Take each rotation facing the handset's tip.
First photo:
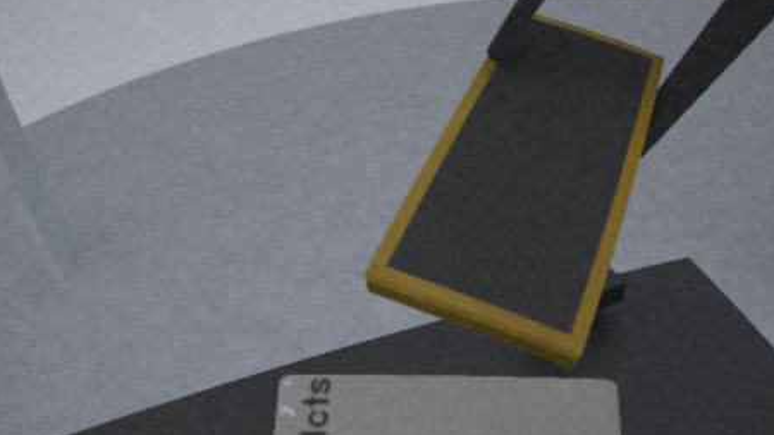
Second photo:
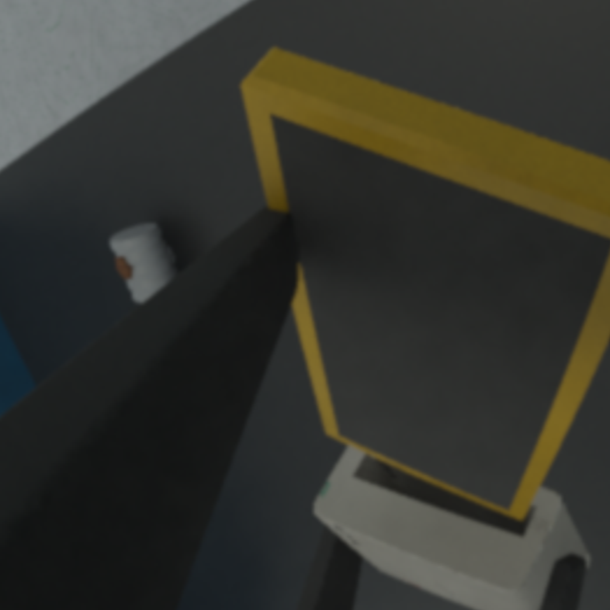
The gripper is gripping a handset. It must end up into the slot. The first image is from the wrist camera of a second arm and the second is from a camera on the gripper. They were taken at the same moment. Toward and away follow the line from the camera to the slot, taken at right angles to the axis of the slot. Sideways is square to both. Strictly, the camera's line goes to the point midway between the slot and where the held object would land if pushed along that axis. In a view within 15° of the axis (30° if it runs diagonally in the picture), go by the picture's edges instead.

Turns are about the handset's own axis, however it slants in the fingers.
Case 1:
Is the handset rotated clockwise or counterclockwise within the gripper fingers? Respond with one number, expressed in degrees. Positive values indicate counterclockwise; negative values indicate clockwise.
21.8
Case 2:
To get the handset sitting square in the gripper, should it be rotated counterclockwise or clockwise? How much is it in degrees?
clockwise, 21.8°
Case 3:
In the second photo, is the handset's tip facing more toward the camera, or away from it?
away
